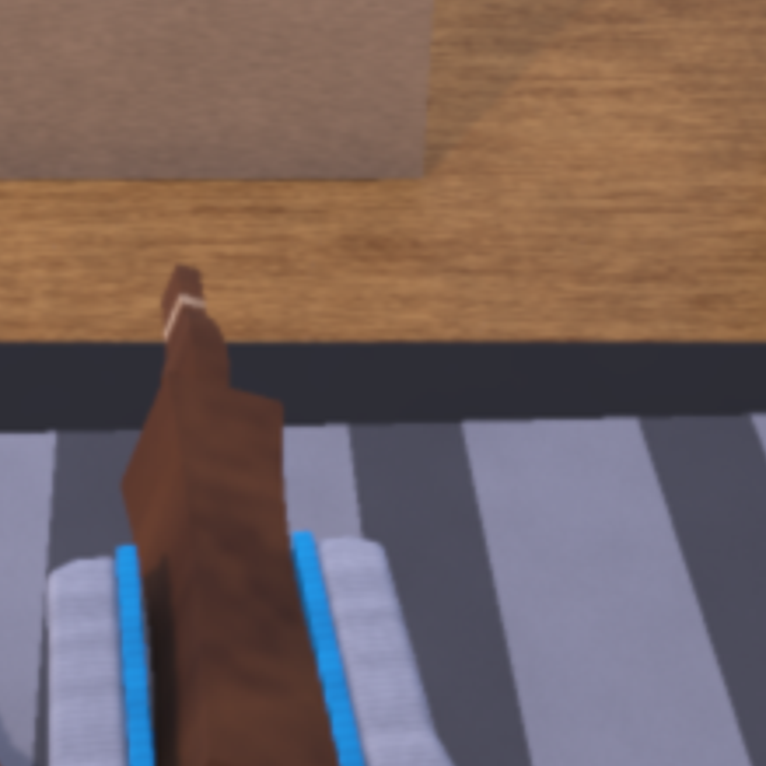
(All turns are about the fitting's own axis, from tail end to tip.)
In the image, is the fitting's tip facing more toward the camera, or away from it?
away
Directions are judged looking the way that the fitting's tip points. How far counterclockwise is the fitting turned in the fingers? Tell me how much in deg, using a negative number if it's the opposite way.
-22
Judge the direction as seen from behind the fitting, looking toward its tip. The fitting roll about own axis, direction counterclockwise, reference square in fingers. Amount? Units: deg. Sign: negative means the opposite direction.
-22
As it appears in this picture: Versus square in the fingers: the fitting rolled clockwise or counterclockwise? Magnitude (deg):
clockwise, 22°
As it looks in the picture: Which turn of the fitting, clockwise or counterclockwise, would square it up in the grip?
counterclockwise
